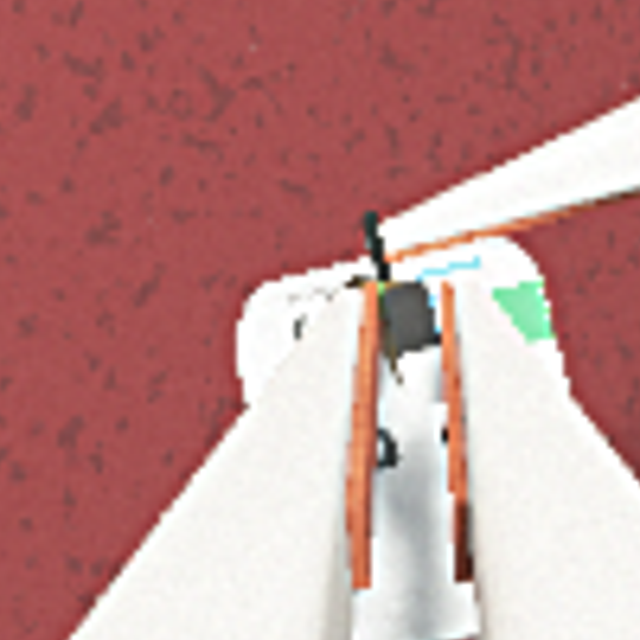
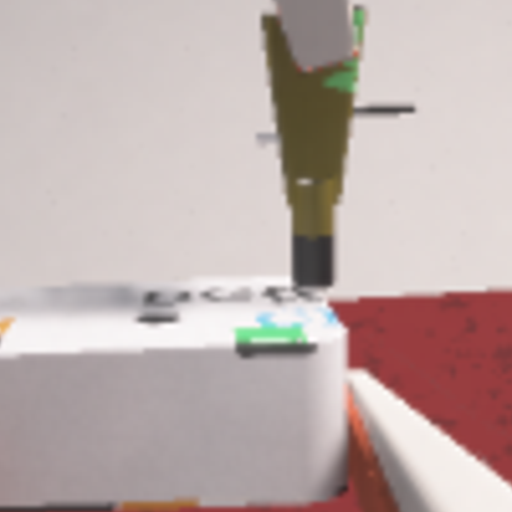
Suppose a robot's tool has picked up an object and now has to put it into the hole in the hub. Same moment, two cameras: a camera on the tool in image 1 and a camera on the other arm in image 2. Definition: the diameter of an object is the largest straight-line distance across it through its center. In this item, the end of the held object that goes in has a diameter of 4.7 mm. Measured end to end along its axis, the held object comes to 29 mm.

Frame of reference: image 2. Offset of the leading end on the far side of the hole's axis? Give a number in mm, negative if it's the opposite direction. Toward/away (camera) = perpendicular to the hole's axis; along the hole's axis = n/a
8.2
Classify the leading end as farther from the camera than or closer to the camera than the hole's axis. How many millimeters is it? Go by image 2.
Farther, 8.2 mm
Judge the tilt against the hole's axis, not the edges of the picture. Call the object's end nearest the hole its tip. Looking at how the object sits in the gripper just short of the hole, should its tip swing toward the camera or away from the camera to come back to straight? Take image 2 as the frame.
Its tip should swing 7.6° toward the camera.
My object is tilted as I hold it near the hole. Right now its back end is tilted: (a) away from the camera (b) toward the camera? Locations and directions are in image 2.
b
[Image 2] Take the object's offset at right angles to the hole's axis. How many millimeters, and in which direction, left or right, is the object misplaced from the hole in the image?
16.7 mm, right
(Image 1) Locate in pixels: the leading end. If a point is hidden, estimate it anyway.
(361, 296)
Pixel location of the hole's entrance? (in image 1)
(465, 433)
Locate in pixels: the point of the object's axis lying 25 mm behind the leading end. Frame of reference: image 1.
(408, 335)
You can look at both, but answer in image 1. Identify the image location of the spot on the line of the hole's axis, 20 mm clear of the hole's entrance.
(488, 490)
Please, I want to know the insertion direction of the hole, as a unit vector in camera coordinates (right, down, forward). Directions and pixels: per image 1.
[-0.09, -0.05, 0.99]
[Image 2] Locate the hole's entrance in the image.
(157, 318)
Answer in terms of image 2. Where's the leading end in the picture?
(313, 283)
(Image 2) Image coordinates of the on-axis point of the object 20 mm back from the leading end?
(313, 100)
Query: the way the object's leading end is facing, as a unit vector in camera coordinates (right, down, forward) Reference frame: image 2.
[0.04, 0.96, 0.29]
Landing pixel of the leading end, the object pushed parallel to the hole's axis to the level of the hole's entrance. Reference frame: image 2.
(314, 298)
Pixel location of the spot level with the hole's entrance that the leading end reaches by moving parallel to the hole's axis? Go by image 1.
(360, 294)
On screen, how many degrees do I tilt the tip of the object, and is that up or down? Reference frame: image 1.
1.8°, up
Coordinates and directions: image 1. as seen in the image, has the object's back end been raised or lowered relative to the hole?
it's been raised.
